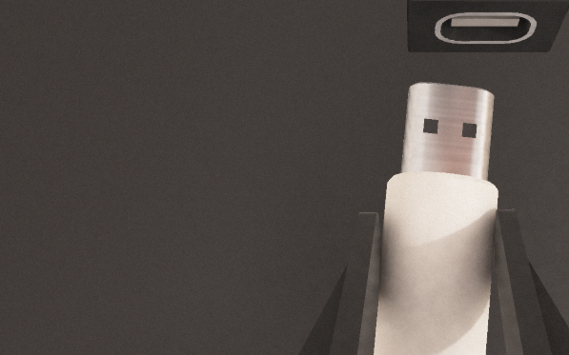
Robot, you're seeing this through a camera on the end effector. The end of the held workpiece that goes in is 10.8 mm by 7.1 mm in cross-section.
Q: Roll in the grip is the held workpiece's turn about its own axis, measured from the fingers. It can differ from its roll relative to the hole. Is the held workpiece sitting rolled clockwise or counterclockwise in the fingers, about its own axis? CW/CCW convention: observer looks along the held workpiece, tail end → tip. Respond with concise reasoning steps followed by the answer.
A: Across its tip, its midline runs from [408, 88] to [493, 98]
Square in the fingers, that would run from [408, 89] to [493, 96]
So it's rolled about 5° clockwise
Answer: clockwise
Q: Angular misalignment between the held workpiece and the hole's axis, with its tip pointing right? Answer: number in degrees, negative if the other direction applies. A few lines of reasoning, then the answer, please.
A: Tip at [451, 93]
30 mm back along its center line: [430, 329]
If it were straight, that would be at [457, 330]
The difference has a component of 27.0 px left
At about 8.21 px/mm, that's 27.0 / 8.21 = 3.3 mm
Its tail end leans asin(3.3 / 30) = 6° that way, so its tip points right
Answer: 6
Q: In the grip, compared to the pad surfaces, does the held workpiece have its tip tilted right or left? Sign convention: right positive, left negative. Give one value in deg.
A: 6
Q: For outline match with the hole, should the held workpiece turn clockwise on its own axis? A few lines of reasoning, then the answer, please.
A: Across its tip, its midline runs from [408, 88] to [493, 98]
Matched to the hole, that would run from [408, 89] to [493, 97]
So it's rolled about 2° clockwise
Answer: no
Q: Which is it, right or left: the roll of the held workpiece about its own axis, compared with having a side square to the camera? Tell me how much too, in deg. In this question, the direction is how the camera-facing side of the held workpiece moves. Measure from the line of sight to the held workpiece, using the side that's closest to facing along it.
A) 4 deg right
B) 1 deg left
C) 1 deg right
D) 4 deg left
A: A
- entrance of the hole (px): [485, 28]
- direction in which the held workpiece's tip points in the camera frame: [0.09, -0.99, 0.12]
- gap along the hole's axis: 8.6 mm
